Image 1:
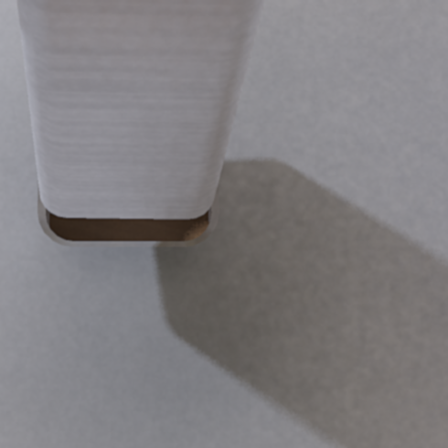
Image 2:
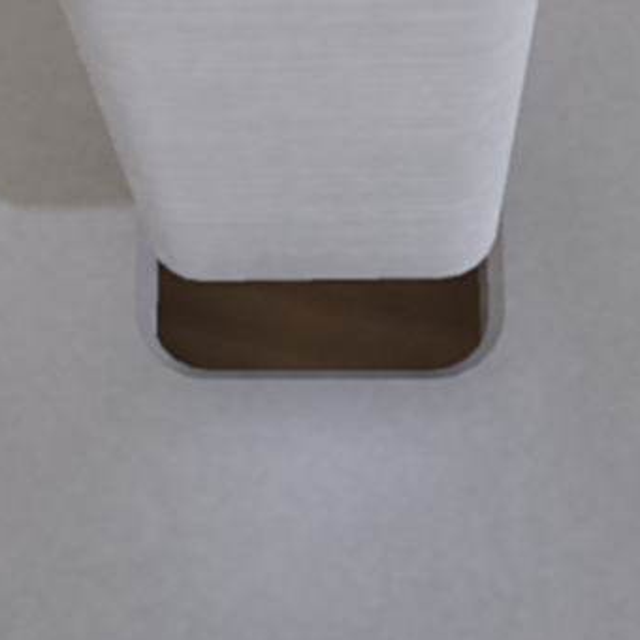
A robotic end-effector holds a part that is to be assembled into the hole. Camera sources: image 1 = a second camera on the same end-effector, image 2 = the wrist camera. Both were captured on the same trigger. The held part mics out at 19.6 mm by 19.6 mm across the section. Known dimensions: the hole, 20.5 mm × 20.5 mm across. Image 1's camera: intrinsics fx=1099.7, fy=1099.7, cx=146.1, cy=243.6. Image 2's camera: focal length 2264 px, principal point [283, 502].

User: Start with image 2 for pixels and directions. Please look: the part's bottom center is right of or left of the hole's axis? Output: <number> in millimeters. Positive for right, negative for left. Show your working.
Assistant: Bottom at [322, 117], hole at [319, 208]
Gap along the axis ≈ 9.9 mm
Pushed straight in, it lands at [319, 191]
Its miss has a component of 0.8 px left
Scale that way ≈ 16.3 px/mm
Offset = 0.8 / 16.3 = 0.0 mm
So: 0.0

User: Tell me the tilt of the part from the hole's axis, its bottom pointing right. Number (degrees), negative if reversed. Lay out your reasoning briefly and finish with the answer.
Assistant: Bottom at [322, 117]
10 mm back along its center line: [317, 55]
If it were straight, that would be at [325, 31]
The difference has a component of 7.2 px left
At about 18.89 px/mm, that's 7.2 / 18.89 = 0.4 mm
Its top leans asin(0.4 / 10) = 2° that way, so its bottom points right
So: 2

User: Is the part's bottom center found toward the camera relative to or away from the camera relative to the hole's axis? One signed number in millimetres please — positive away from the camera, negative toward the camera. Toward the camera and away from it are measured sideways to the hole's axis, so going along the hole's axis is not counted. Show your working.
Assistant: Image 2: bottom at [322, 117], hole at [319, 208]
Image 1: bottom at [127, 143], hole at [128, 159]
Let g be the gap along the axis, d the offset away from image 2's camera, and s the offset to the right in image 2
s ≈ 0.0 mm
In image 2 it looks 5.1 mm out along the axis: 0.42 g + 0.91 d = 5.1
In image 1 it looks 1.8 mm out along the axis: 0.3 g - 0.95 d + 0.09 s = 1.8
Solving: g = 9.6 mm, d = 1.2 mm
So: 1.2

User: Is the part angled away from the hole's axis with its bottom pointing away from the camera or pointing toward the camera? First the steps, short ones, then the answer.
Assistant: If it were straight, the part would be seen about 27° from end-on
It's seen about 19° from end-on
Its top leans 27 - 19 = 8° toward the camera, so its bottom points away from the camera
So: away

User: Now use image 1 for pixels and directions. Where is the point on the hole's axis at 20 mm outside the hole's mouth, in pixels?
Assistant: [125, 103]

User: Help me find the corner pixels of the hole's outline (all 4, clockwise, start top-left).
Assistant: [47, 81], [210, 81], [212, 239], [44, 239]

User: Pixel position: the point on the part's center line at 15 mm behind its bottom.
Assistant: [131, 79]

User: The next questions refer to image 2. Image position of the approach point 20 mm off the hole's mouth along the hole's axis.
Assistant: [325, 49]

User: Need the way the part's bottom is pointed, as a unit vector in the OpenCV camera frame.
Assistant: [0.04, 0.16, 0.99]

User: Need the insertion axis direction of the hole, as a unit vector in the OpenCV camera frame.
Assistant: [0.00, 0.29, 0.96]

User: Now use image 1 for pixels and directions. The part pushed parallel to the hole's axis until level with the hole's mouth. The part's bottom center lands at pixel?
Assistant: [128, 168]
